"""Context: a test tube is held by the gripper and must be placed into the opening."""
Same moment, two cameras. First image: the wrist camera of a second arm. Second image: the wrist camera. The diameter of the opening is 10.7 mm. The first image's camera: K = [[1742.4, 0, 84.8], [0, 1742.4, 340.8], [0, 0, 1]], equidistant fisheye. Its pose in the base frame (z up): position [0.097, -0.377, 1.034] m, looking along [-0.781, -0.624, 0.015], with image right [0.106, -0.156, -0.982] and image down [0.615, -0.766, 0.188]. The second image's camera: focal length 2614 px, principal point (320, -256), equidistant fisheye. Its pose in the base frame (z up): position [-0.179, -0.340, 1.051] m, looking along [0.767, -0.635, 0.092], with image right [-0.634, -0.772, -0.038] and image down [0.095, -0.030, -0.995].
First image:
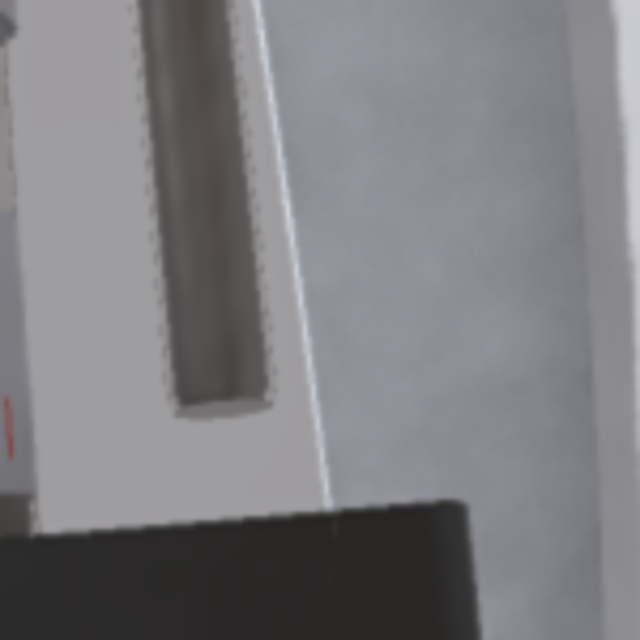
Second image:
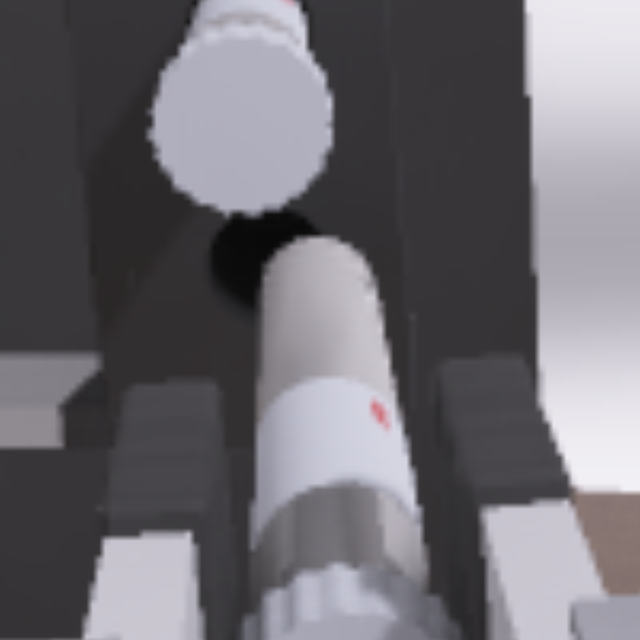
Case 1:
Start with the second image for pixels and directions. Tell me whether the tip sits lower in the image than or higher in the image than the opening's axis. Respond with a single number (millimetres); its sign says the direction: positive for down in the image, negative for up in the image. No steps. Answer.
-0.4
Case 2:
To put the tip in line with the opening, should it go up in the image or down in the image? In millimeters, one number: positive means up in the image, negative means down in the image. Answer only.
-0.4
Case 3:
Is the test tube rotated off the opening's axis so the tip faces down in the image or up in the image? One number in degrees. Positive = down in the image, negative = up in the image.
0
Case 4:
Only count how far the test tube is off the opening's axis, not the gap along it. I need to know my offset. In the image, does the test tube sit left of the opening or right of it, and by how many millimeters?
Right of it, 4.0 mm
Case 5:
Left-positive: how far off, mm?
-4.0 mm
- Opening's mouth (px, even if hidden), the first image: (239, 538)
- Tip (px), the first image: (223, 409)
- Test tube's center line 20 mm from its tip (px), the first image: (200, 184)
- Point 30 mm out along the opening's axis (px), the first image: (205, 185)
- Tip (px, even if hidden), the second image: (317, 291)
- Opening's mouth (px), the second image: (268, 267)
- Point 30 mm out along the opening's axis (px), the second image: (268, 350)
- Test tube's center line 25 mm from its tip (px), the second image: (323, 366)
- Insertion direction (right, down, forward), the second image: [-0.02, -0.01, 1.00]
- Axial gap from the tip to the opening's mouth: 11.4 mm
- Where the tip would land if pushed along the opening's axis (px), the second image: (315, 262)
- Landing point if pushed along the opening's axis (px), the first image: (235, 543)
